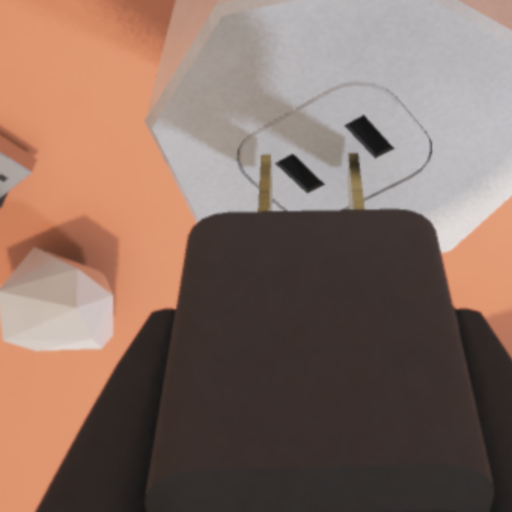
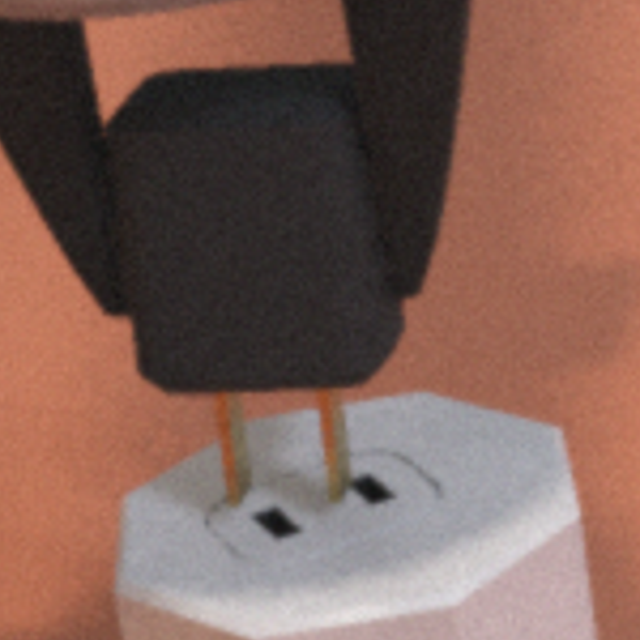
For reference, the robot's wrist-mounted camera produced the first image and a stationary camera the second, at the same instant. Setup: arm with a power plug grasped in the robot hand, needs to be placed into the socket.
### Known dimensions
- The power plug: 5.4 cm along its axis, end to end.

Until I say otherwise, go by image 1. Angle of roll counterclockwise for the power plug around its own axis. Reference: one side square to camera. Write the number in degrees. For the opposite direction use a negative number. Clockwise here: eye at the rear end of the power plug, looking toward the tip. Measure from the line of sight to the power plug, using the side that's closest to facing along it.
-1
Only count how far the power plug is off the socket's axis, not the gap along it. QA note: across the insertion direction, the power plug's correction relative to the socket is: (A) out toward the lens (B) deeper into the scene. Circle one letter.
A
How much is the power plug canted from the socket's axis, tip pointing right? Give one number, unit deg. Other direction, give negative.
-1
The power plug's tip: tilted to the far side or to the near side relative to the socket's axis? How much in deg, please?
far side, 5°
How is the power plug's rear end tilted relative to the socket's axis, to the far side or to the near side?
near side
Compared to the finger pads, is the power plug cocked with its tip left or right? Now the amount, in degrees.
left, 2°
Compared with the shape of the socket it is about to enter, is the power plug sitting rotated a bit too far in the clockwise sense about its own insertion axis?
Yes
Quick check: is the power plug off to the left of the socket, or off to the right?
It's off to the left.
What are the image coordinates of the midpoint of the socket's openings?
[334, 156]
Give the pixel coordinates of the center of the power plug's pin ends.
[309, 168]
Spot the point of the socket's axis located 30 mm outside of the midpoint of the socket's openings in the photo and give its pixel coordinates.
[341, 330]
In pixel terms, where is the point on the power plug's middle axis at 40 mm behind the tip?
[317, 415]
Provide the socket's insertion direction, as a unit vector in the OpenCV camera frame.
[-0.01, -0.64, 0.77]
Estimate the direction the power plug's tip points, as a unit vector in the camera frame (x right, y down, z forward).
[-0.03, -0.57, 0.82]
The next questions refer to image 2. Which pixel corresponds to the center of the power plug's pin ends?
[291, 496]
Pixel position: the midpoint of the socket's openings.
[323, 506]
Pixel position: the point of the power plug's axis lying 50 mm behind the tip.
[244, 111]
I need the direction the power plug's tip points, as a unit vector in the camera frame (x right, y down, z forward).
[0.07, 0.96, 0.26]
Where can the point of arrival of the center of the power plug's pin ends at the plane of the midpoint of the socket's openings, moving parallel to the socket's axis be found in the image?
[293, 510]
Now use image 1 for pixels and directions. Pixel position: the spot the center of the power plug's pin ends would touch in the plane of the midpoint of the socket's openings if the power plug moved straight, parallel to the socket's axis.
[309, 159]
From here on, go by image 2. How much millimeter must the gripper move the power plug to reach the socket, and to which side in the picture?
3.7 mm to the right
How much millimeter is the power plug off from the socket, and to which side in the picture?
3.7 mm to the left
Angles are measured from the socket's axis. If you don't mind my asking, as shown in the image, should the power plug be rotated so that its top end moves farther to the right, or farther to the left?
Its top end should move 2° farther to the left.
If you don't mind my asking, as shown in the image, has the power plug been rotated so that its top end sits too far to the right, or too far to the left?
Its top end sits 2° too far to the right.
